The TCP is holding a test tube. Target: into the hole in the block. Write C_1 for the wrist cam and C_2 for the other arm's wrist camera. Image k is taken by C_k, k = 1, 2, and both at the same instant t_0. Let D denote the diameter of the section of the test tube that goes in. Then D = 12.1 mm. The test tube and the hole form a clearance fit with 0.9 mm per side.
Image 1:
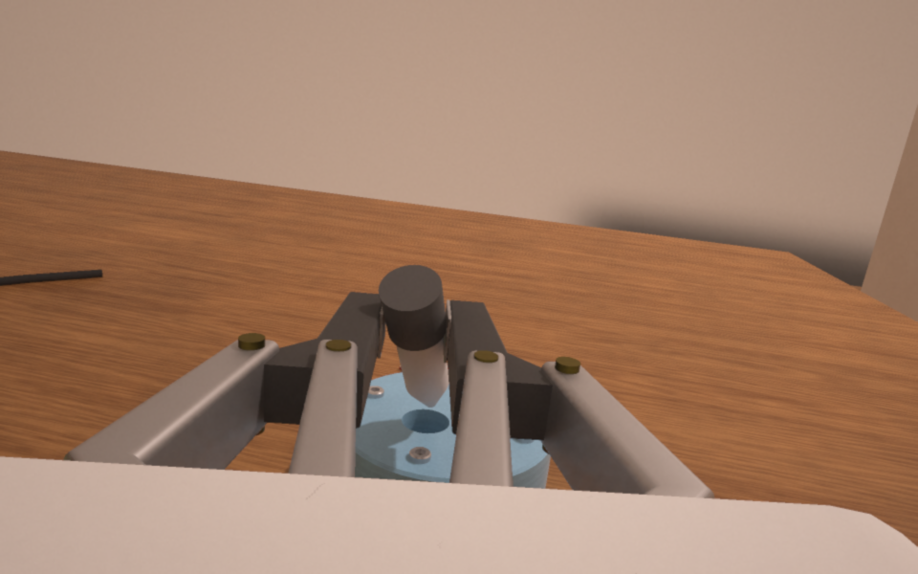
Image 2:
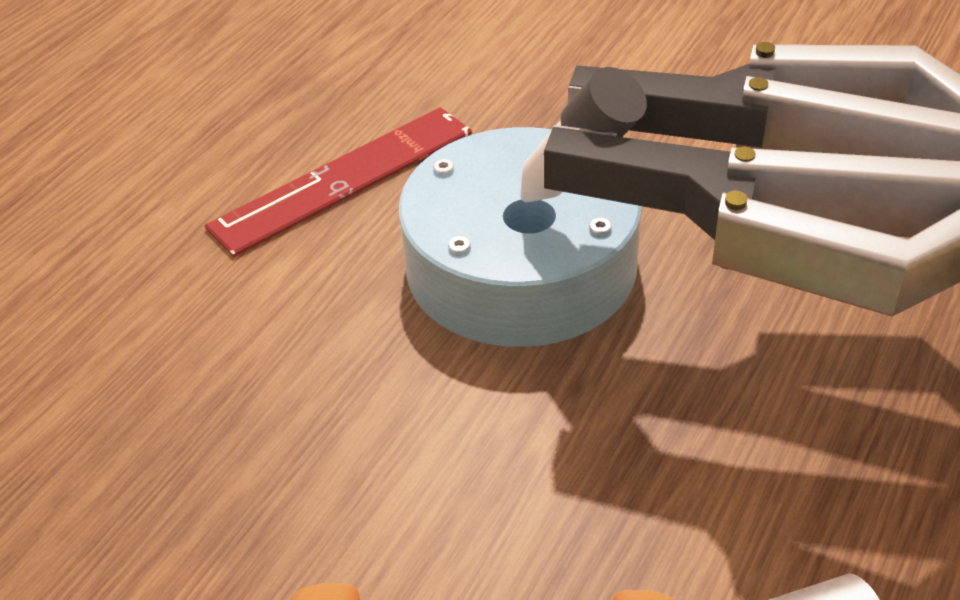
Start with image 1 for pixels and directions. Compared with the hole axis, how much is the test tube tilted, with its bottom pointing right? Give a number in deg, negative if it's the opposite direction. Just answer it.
9

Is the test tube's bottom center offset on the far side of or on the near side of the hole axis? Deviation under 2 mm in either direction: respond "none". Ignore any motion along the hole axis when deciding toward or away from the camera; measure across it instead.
none

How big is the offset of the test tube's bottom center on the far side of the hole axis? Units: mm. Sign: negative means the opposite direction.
1

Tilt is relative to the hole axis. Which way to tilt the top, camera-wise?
Away from the camera.

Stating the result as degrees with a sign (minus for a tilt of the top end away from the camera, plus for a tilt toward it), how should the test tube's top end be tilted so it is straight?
-31°
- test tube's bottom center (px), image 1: (431, 403)
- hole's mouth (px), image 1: (425, 420)
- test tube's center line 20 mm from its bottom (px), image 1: (423, 361)
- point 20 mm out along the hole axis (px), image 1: (431, 356)
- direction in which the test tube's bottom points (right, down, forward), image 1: [0.06, 0.69, 0.72]
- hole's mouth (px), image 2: (529, 215)
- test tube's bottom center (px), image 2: (525, 197)
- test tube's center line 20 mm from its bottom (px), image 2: (560, 158)
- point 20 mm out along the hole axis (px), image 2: (528, 154)
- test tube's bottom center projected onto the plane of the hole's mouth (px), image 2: (525, 212)
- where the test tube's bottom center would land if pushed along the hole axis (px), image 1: (429, 419)
